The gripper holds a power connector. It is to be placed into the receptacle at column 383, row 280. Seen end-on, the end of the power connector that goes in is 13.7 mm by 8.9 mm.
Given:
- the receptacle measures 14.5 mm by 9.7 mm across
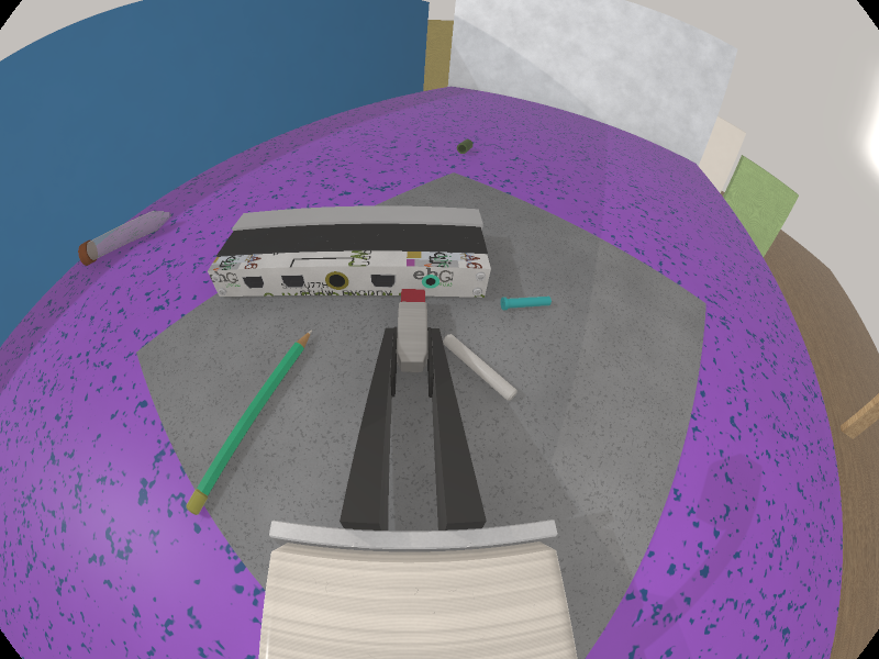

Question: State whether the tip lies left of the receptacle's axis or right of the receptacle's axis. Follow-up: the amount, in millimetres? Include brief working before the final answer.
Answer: Tip at (413, 294), receptacle at (383, 280)
Gap along the axis ≈ 7.3 mm
Pushed straight in, it lands at (413, 286)
Its miss has a component of 30.3 px right
Scale that way ≈ 1.65 px/mm
Offset = 30.3 / 1.65 = 18.4 mm
=> right, 18.4 mm
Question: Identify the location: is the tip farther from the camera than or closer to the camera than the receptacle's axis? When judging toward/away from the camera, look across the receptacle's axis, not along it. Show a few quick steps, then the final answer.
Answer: Tip at (413, 294), receptacle at (383, 280)
Gap along the axis ≈ 7.3 mm
Pushed straight in, it lands at (413, 286)
Its miss has a component of 3.3 px farther from the camera
Scale that way ≈ 1.23 px/mm
Offset = 3.3 / 1.23 = 2.7 mm
=> farther
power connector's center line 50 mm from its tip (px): (412, 363)
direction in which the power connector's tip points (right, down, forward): [-0.04, -0.76, 0.65]
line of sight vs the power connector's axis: 43°
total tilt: 0°
